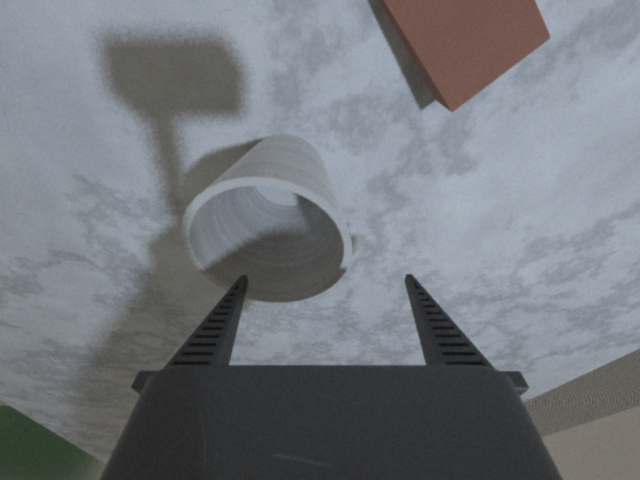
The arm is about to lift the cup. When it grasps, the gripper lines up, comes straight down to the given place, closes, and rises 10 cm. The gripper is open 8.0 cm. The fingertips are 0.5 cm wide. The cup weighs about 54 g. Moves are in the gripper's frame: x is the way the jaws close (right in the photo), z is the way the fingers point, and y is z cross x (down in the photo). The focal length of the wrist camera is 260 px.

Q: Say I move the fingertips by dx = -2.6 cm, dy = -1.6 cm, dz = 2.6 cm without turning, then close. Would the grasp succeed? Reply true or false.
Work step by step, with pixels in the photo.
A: Open fingertips: [204, 223] and [351, 222]
Their height above the table: 4.9 cm
Way in: clear.
The fingers overlap it by 2.8 cm from their tips.
Width at the pads: 7.4 cm
Once gripped, the pads press on it about 5° from head-on.
Weight: about 54 g
Center of mass: [280, 203], 0.5 cm horizontally from the middle of where it's gripped
The pads can hold that.
Answer: true

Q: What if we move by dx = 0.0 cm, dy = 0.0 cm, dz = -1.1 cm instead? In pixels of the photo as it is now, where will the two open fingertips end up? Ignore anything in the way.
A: [242, 295] and [410, 295]

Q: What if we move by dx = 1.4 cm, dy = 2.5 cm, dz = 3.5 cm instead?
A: [286, 262] and [406, 261]
